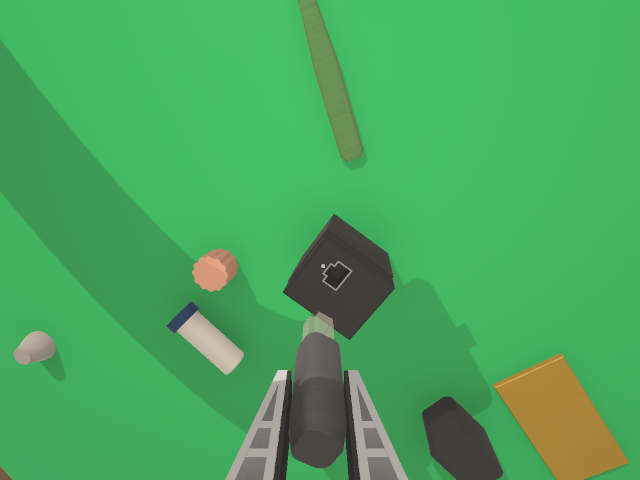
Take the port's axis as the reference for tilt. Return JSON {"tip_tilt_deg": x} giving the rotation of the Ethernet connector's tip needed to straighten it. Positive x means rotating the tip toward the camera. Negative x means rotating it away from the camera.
{"tip_tilt_deg": -4}
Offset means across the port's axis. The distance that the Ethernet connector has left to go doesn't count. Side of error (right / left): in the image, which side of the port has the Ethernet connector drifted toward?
Left
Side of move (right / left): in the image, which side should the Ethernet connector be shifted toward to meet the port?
Right
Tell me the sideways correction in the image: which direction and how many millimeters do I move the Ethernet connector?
Right, 3 mm
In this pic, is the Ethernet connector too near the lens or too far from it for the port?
Too far
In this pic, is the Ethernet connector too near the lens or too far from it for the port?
Too far
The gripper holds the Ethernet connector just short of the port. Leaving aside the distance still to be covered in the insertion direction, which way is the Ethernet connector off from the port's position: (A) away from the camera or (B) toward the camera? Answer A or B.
A
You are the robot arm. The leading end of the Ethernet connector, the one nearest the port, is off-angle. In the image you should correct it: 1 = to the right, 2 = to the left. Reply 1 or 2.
1
